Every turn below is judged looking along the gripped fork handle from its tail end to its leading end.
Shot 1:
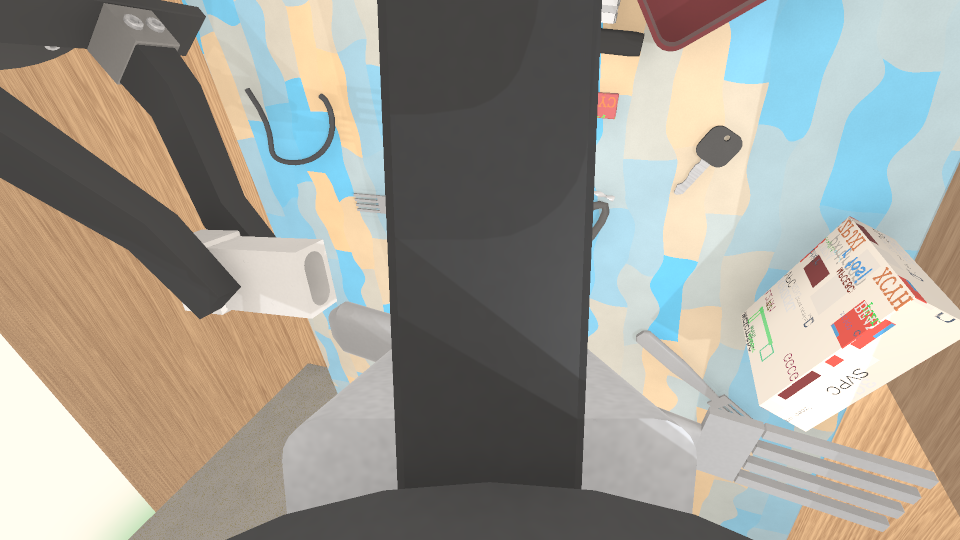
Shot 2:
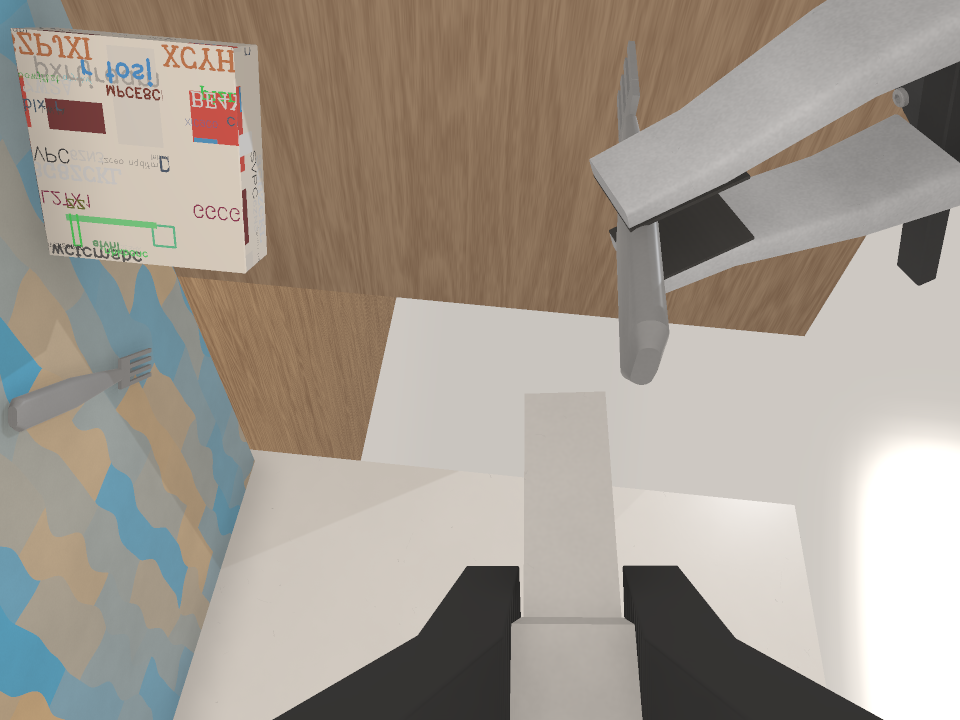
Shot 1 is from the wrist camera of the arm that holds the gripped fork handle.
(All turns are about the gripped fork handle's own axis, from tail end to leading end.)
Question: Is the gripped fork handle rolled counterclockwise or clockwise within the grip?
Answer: counterclockwise
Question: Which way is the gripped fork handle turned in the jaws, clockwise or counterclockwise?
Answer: counterclockwise
